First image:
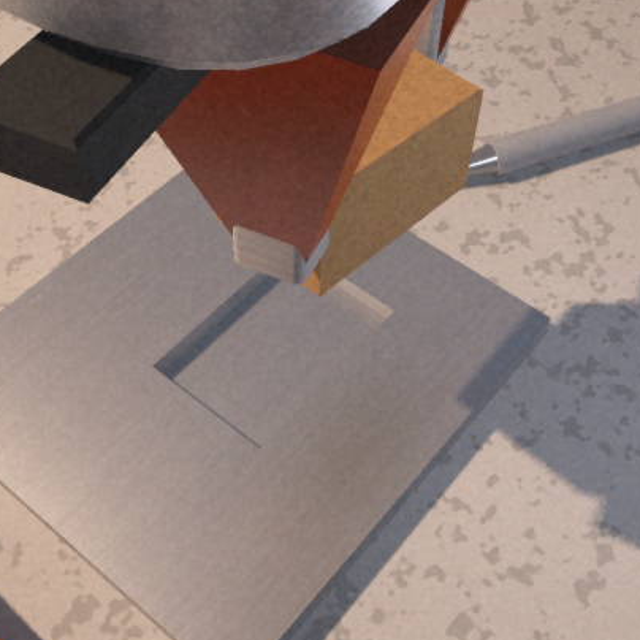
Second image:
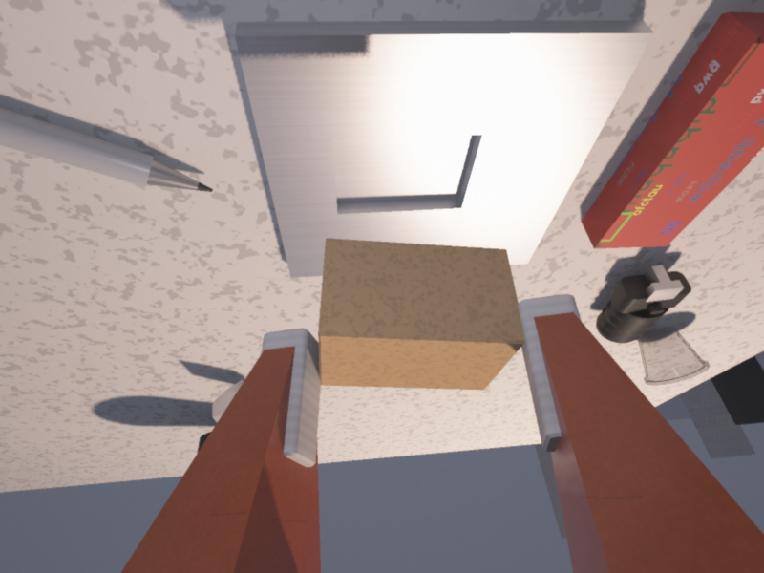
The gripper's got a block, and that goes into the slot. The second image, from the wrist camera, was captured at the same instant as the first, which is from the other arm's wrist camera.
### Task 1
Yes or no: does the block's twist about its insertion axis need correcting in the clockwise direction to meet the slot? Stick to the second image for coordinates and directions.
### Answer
No

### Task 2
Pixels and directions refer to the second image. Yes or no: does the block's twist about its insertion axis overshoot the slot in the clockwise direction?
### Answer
Yes

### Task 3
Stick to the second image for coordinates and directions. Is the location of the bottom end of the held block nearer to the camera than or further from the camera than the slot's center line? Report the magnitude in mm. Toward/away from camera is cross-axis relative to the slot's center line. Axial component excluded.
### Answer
15.1 mm nearer

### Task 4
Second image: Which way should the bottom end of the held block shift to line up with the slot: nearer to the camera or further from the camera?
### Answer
Further

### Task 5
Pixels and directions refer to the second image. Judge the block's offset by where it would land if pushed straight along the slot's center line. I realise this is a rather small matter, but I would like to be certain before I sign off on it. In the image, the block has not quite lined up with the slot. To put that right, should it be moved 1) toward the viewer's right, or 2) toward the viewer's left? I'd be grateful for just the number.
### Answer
1

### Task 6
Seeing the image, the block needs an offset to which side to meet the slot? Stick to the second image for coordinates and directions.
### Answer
The right

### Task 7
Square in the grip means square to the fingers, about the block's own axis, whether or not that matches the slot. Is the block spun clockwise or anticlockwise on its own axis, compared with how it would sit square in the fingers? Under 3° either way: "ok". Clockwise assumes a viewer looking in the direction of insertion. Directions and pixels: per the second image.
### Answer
Clockwise

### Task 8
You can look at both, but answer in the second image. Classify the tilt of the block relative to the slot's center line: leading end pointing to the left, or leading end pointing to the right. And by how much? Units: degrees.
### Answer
5° right

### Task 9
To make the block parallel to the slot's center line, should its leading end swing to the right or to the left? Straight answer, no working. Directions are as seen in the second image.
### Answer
Left
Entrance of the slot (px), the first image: (276, 337)
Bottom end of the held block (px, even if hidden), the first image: (344, 203)
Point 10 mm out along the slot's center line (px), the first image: (272, 309)
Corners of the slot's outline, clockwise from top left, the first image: (152, 366), (290, 242), (394, 310), (259, 448)
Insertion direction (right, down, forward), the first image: [-0.02, 0.59, 0.81]
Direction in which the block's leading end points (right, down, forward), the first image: [-0.08, 0.65, 0.76]
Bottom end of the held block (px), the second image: (408, 276)
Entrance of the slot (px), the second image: (404, 177)
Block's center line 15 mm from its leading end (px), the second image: (411, 339)
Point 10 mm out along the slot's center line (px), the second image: (408, 201)
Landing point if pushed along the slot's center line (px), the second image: (385, 139)
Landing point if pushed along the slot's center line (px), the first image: (348, 353)
